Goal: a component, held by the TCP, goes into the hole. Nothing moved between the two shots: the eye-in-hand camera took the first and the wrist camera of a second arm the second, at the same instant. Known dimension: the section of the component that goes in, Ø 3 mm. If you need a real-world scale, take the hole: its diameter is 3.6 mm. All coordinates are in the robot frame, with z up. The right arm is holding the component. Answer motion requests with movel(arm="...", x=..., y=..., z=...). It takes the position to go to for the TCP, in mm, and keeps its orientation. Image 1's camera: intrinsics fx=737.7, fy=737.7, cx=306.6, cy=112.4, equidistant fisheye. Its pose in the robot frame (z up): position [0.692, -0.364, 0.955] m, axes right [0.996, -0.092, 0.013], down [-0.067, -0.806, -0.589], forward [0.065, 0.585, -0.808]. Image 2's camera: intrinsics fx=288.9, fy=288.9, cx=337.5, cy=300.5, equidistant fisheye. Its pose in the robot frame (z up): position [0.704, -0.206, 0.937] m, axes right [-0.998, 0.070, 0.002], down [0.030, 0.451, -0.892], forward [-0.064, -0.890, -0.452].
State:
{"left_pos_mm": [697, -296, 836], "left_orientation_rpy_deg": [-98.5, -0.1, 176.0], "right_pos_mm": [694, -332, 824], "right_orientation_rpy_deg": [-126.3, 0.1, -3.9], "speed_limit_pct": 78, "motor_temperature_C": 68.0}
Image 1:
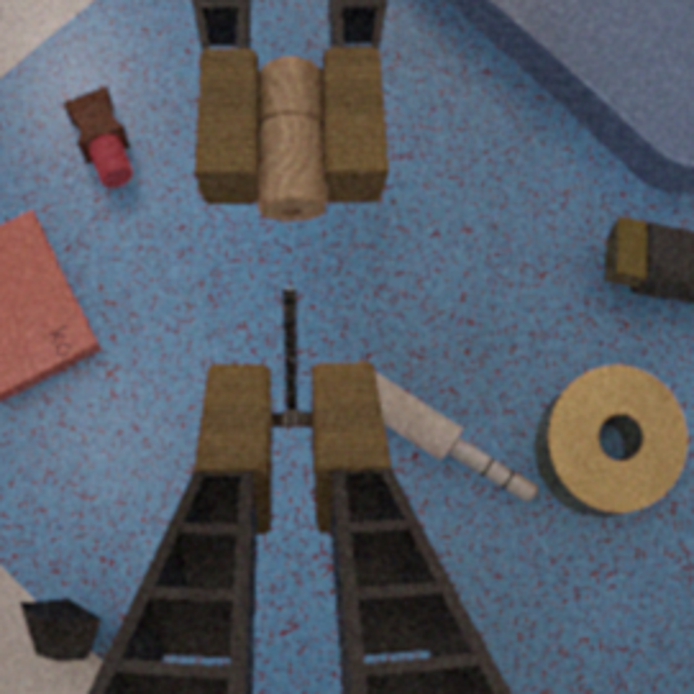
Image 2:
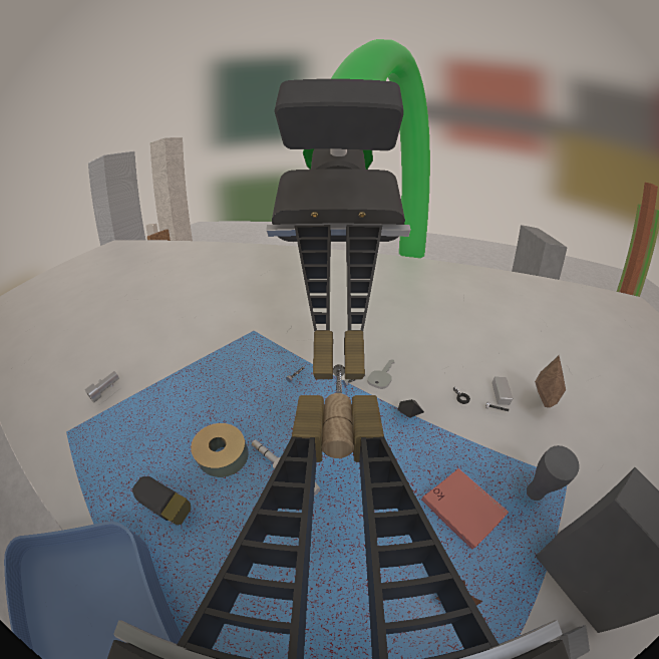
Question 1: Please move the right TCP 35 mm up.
movel(arm="right", x=694, y=-332, z=859)
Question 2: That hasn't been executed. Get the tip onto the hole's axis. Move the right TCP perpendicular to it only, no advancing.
movel(arm="right", x=695, y=-333, z=828)
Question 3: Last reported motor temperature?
68.0 C
